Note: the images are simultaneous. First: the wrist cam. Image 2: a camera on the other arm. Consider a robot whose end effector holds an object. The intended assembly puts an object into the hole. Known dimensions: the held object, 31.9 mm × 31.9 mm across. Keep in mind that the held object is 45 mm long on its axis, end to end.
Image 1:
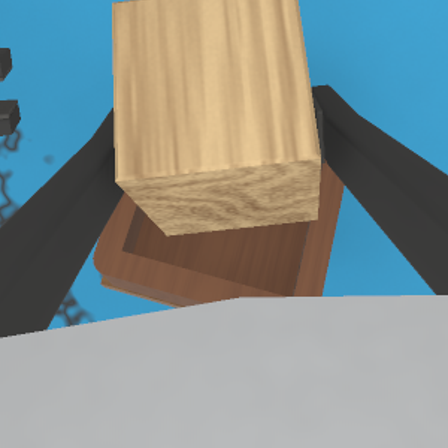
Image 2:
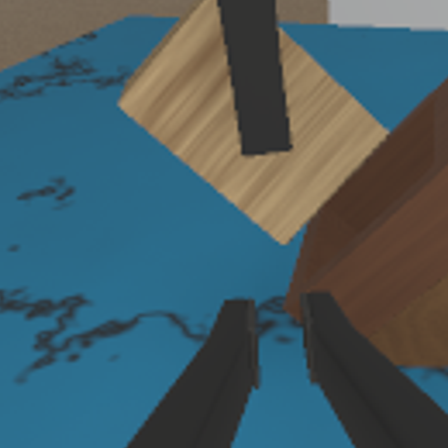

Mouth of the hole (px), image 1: [229, 190]
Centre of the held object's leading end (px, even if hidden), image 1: [235, 156]
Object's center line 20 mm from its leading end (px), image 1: [225, 125]
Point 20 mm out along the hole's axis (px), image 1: [227, 161]
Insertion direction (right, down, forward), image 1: [0.03, 0.43, 0.90]
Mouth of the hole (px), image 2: [370, 187]
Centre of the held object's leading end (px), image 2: [323, 174]
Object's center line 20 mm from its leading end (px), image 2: [258, 114]
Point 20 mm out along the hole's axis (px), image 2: [304, 129]
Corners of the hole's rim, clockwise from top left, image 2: [323, 203], [435, 96], [433, 166], [301, 285]
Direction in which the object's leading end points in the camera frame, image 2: [0.73, 0.61, 0.32]
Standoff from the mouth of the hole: 9.7 mm
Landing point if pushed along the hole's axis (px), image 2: [355, 201]
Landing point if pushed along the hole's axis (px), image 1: [235, 169]
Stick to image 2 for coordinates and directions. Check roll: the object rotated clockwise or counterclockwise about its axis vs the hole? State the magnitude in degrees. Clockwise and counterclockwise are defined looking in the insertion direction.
20 deg counterclockwise
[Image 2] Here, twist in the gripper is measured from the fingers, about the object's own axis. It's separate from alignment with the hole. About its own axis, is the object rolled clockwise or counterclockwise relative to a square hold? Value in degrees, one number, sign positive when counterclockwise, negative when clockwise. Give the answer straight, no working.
0
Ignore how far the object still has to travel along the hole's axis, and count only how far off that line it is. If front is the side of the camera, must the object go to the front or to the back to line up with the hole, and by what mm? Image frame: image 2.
To the front, 2.2 mm.
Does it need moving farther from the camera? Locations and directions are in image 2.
No.
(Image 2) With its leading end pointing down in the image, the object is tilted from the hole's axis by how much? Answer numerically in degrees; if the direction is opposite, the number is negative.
1
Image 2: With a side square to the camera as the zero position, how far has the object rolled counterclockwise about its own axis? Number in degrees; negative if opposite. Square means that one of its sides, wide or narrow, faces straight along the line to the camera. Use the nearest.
-3
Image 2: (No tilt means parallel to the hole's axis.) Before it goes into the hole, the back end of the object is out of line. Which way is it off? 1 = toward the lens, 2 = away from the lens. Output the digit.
1
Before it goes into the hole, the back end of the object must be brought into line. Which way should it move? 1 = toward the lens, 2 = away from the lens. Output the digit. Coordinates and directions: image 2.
2
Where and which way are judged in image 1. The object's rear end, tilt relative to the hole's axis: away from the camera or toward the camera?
Toward
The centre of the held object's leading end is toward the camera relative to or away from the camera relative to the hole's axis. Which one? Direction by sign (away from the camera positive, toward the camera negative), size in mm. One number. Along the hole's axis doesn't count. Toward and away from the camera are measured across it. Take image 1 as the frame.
4.7
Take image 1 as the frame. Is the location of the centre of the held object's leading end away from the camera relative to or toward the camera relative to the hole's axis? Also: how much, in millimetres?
4.7 mm away
